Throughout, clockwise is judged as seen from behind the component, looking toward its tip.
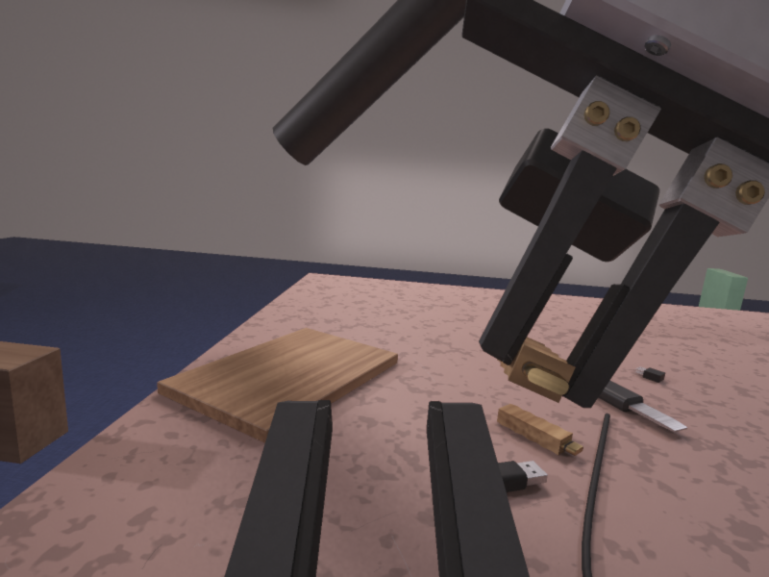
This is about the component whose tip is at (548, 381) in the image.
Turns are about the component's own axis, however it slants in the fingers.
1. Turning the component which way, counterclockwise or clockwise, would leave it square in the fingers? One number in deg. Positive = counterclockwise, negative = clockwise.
6
